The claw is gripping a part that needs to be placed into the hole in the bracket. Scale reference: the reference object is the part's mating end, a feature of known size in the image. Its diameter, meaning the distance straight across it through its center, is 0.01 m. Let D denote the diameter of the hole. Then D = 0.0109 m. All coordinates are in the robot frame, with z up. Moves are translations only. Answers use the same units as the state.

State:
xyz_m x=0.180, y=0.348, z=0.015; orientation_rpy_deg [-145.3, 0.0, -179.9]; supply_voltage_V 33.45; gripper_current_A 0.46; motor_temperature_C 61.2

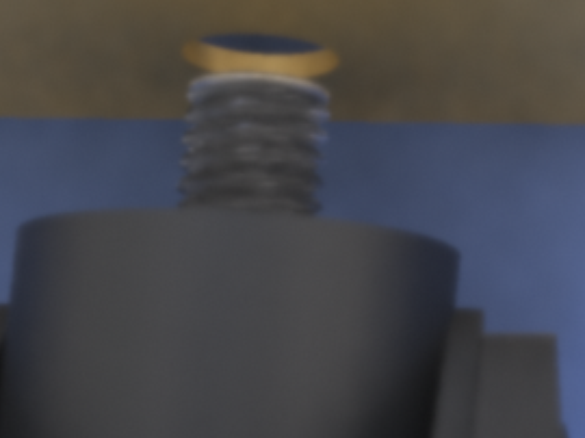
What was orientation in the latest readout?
[-145.3, 0.0, -179.9]
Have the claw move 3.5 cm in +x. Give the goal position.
x=0.215, y=0.348, z=0.015
